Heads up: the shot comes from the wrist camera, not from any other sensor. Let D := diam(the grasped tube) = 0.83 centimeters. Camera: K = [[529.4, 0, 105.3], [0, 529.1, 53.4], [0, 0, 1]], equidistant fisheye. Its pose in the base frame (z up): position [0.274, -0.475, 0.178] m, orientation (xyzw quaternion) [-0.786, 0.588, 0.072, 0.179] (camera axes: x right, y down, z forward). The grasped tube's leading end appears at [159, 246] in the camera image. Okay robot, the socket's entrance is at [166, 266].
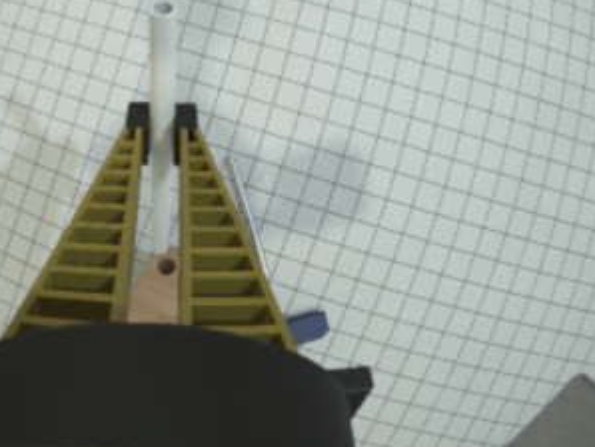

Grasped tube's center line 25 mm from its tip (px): [159, 220]
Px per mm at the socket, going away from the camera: 1.9
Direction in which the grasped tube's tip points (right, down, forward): [0.07, 0.76, 0.65]
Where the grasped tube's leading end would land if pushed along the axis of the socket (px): [159, 248]
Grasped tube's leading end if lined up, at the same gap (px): [166, 264]
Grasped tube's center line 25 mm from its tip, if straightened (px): [159, 221]

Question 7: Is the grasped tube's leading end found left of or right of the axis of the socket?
Left

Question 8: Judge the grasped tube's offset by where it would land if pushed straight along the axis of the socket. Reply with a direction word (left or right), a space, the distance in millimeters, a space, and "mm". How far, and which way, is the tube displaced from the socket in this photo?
left 4.1 mm

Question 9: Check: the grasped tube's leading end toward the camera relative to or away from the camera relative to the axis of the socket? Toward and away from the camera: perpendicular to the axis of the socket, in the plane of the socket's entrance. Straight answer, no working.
Away

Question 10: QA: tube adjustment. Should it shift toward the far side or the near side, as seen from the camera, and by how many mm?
Near side, 9.5 mm

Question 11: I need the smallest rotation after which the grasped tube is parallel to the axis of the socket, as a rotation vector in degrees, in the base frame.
[0, -1, 0]

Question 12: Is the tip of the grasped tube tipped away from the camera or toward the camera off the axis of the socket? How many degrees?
1° toward

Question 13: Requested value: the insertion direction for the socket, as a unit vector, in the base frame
[-0.62, 0.00, -0.78]
